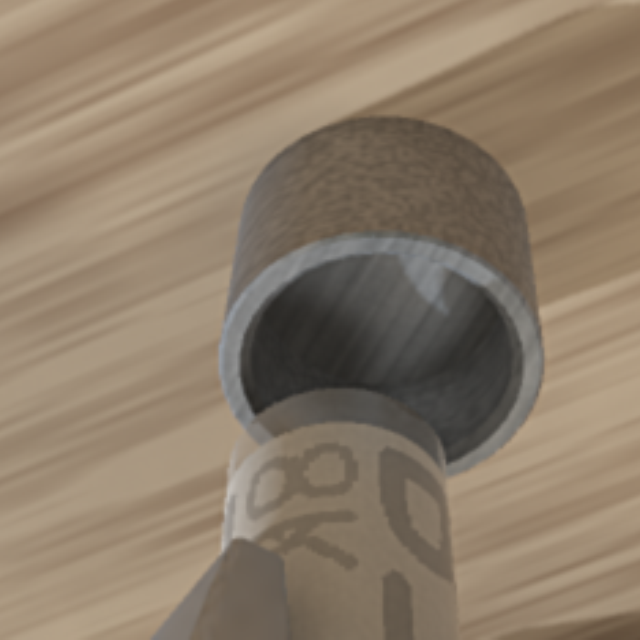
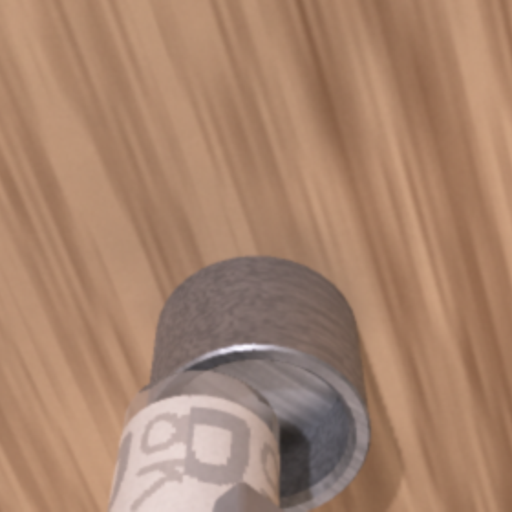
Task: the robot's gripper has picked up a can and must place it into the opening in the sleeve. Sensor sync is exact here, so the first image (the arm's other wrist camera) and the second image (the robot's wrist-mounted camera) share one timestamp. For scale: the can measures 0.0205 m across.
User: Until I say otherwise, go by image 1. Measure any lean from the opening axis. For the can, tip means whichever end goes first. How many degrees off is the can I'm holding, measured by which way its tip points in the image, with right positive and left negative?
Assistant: -2°
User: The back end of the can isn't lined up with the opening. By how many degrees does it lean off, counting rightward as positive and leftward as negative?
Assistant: +2°
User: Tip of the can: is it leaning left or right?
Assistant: Left.
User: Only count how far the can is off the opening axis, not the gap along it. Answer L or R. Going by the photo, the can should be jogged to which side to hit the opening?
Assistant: R
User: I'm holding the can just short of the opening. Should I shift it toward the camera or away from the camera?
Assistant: I should shift it toward the camera.
